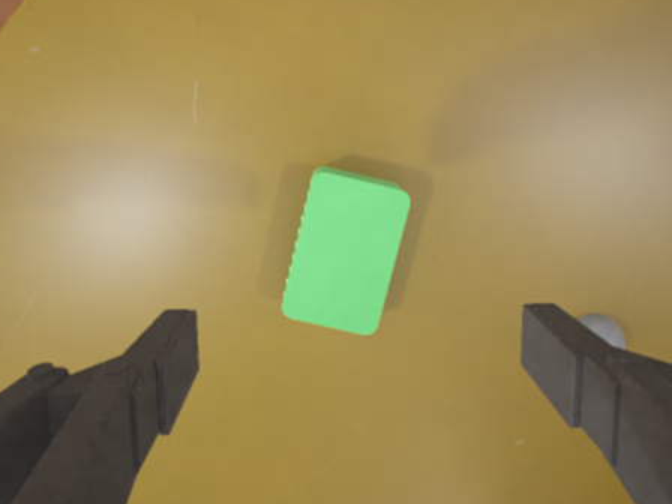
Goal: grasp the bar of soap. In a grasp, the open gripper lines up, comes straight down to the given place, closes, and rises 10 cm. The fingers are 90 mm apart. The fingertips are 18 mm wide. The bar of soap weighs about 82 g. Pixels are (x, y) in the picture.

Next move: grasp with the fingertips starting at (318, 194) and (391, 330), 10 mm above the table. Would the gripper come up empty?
Yes
